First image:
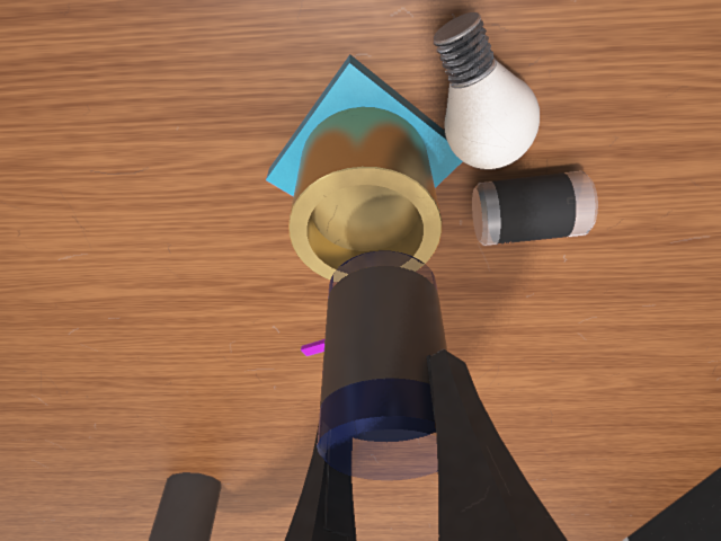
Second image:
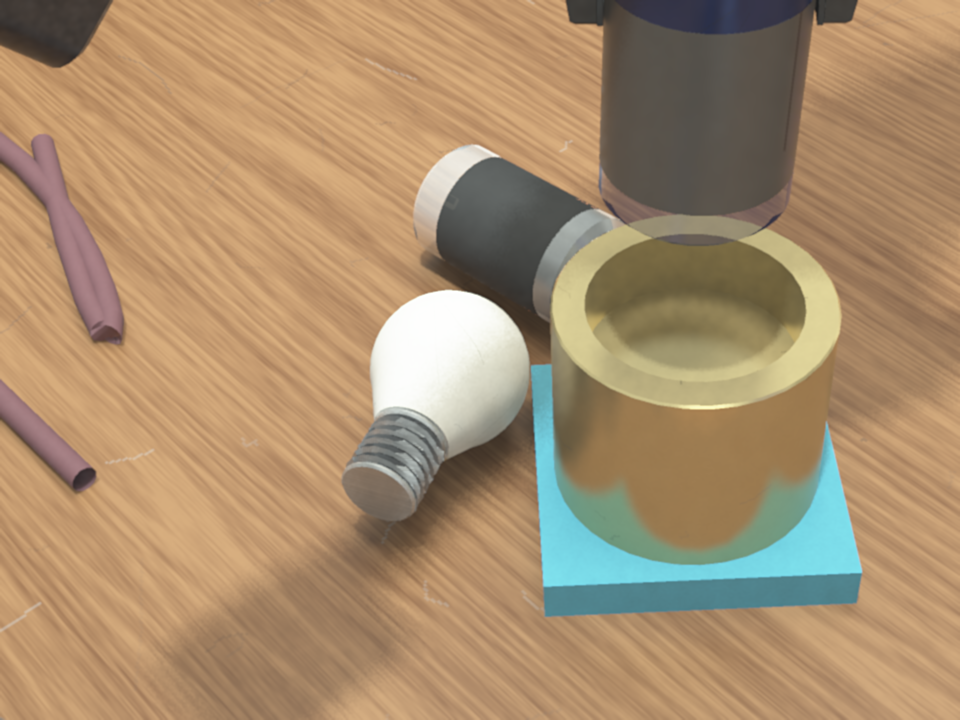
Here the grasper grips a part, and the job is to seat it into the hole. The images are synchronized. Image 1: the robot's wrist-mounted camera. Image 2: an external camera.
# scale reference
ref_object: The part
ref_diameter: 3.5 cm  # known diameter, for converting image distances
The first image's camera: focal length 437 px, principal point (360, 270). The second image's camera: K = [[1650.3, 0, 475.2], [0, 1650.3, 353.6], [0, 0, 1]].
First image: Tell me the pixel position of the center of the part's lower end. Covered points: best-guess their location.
(382, 285)
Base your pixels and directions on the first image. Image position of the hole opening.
(365, 234)
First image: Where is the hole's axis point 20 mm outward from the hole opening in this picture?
(365, 273)
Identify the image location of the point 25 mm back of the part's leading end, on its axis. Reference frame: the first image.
(385, 349)
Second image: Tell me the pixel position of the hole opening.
(694, 304)
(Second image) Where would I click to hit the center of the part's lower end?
(693, 192)
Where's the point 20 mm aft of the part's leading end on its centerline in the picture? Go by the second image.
(700, 101)
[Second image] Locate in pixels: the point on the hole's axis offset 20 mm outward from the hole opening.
(699, 222)
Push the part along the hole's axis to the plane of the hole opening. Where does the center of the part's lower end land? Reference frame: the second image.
(688, 281)
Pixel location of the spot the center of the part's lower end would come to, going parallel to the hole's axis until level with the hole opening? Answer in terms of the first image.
(380, 242)
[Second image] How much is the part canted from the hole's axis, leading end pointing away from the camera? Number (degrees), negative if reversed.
-1
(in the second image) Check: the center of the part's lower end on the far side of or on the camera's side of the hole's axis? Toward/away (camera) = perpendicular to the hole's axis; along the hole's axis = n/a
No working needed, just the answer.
Far side
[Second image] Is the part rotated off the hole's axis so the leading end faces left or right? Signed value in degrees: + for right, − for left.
-1
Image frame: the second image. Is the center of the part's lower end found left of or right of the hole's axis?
Left
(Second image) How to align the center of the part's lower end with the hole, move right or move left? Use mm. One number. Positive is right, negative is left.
1.4
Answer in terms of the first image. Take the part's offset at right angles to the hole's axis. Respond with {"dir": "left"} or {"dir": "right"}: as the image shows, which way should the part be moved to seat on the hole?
{"dir": "left"}
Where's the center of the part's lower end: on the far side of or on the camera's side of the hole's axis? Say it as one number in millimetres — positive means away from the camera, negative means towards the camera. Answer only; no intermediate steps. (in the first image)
4.0
